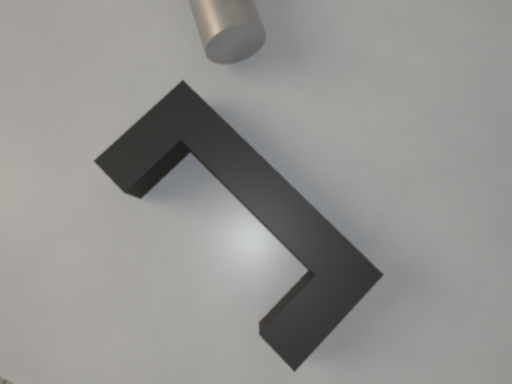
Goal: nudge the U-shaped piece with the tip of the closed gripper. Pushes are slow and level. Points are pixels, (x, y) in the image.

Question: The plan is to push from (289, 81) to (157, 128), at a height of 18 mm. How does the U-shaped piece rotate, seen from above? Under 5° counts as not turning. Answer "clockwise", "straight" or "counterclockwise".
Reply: counterclockwise
